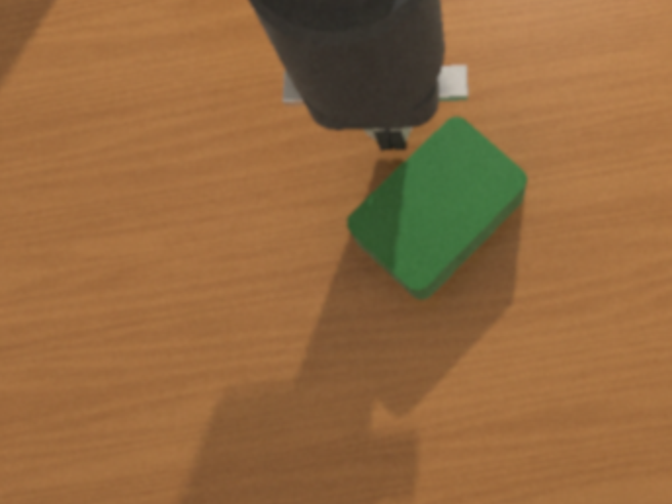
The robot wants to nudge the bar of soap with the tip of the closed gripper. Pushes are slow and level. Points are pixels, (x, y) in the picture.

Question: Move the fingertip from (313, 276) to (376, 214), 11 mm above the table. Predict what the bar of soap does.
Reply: It slides, and turns clockwise by about 15° (seen from above).
